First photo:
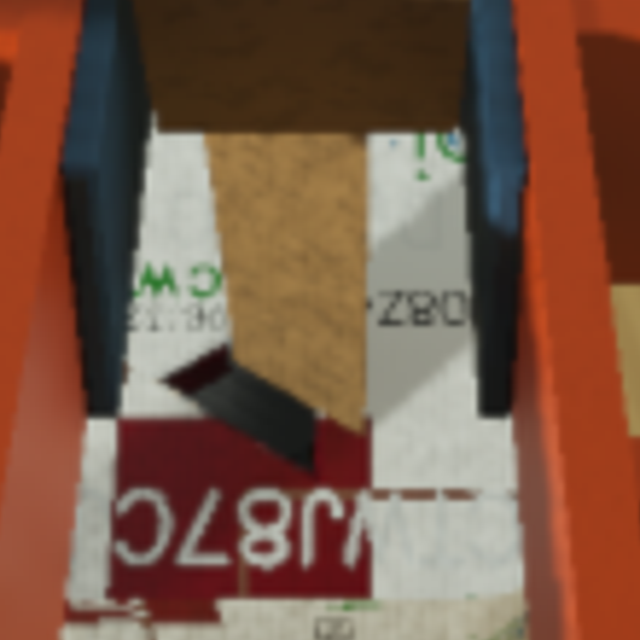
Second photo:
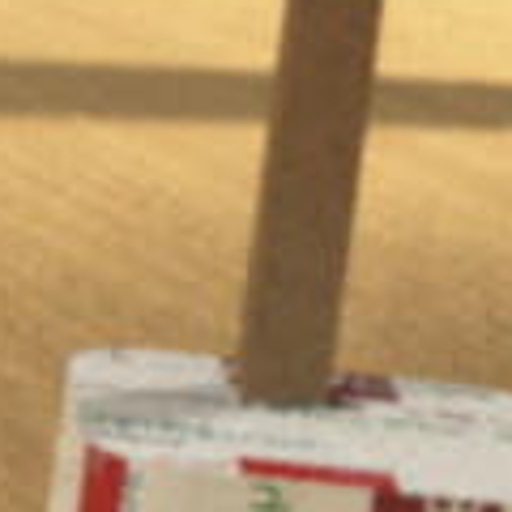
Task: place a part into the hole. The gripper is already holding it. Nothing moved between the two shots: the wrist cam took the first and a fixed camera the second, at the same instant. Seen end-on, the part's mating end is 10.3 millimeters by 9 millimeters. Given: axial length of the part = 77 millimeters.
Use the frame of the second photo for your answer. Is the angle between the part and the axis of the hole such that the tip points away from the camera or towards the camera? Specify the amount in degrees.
0.0 deg

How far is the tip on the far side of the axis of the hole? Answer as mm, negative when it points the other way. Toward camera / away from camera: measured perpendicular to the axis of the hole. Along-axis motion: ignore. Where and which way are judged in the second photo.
-1.6

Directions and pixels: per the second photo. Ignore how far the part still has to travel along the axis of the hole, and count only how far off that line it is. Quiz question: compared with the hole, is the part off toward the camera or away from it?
Toward it

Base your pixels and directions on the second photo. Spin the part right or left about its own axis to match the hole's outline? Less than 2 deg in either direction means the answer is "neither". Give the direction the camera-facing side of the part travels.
neither

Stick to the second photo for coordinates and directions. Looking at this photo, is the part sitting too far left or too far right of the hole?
It's sitting too far left.

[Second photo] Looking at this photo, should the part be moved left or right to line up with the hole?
It should be moved right.
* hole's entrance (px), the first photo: [262, 378]
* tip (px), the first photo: [320, 361]
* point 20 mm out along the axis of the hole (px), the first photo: [251, 273]
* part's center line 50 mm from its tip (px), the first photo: [309, 34]
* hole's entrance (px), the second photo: [306, 399]
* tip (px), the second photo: [267, 395]
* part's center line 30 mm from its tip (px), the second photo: [309, 90]
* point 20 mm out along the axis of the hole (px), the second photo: [335, 197]
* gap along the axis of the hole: 0.1 mm
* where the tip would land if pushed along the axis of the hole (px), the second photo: [267, 397]
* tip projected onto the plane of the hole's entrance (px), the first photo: [320, 362]
